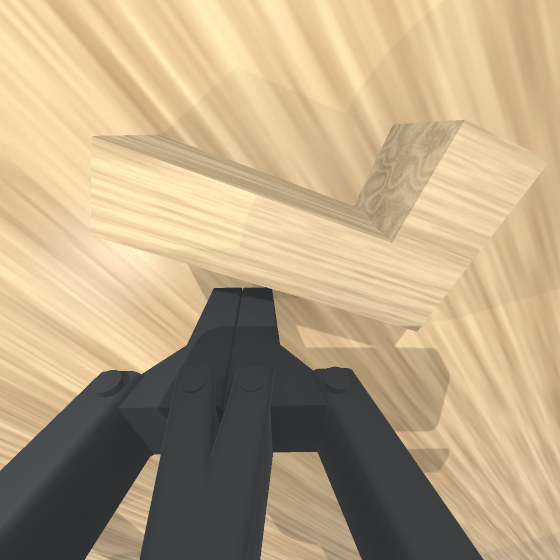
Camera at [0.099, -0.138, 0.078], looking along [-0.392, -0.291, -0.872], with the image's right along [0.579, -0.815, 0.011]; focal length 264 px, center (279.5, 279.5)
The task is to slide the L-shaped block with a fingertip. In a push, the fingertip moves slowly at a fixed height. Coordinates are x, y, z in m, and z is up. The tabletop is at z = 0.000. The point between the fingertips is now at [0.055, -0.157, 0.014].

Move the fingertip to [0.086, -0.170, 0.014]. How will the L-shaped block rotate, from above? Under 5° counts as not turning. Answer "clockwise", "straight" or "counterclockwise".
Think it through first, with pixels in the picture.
The push goes from [245, 312] to [347, 257].
In the picture, it goes mostly right.
The center of mass is at [315, 220].
The push's line passes below the center of mass.
Pushing right, below the center of mass, turns it counterclockwise.
Answer: counterclockwise
